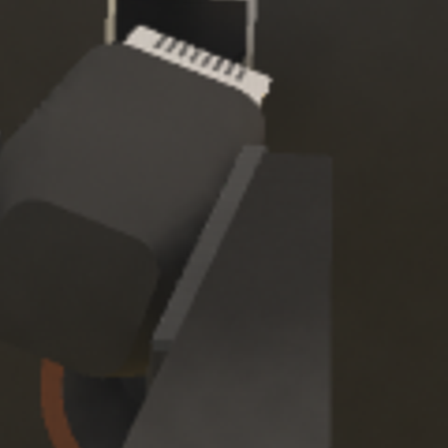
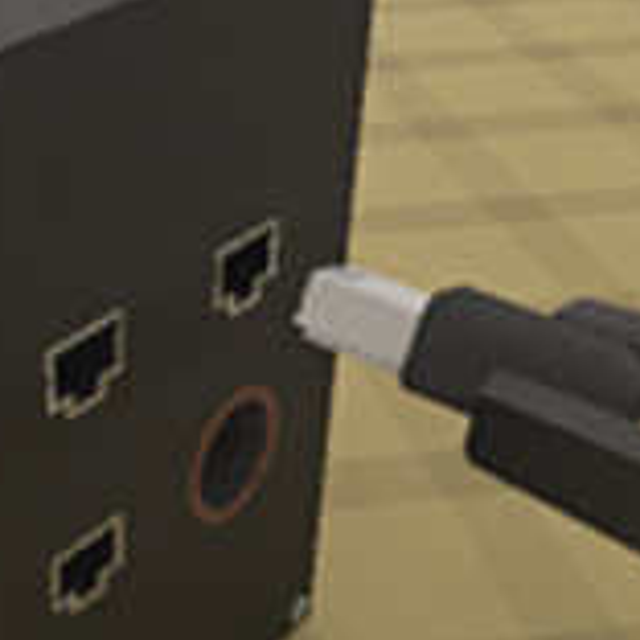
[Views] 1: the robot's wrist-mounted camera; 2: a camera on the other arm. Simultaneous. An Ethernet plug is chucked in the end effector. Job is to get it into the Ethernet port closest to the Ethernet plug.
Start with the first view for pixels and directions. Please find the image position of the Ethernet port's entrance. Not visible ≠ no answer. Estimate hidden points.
(179, 35)
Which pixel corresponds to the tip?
(191, 88)
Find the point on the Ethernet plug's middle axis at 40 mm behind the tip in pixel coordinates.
(70, 279)
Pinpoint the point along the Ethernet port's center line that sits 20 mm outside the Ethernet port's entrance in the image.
(113, 76)
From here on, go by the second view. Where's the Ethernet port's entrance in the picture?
(246, 263)
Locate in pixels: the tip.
(322, 293)
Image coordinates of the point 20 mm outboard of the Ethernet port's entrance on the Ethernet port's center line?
(382, 309)
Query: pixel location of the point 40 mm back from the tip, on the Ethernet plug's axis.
(628, 412)
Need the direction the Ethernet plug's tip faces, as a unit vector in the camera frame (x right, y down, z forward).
[-0.79, -0.41, 0.45]
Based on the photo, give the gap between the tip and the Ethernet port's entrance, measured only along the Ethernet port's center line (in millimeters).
9.5 mm
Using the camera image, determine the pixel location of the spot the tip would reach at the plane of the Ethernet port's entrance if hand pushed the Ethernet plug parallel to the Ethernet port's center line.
(261, 272)
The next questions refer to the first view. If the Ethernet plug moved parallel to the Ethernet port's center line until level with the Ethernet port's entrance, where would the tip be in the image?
(218, 68)
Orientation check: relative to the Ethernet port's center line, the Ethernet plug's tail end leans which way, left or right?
right
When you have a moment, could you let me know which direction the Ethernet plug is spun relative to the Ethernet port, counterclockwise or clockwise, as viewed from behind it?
Clockwise
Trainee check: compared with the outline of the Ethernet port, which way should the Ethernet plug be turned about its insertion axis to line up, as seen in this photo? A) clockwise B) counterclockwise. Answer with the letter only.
B
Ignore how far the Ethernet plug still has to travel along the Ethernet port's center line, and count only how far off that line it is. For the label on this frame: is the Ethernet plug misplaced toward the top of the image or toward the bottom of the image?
Bottom
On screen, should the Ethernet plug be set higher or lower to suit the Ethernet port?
higher
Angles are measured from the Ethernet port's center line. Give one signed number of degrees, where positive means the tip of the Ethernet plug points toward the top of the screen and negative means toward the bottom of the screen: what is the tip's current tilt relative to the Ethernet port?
5
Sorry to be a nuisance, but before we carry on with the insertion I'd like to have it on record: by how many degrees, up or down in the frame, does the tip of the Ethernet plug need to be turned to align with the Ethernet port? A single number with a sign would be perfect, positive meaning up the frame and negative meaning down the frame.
-5°
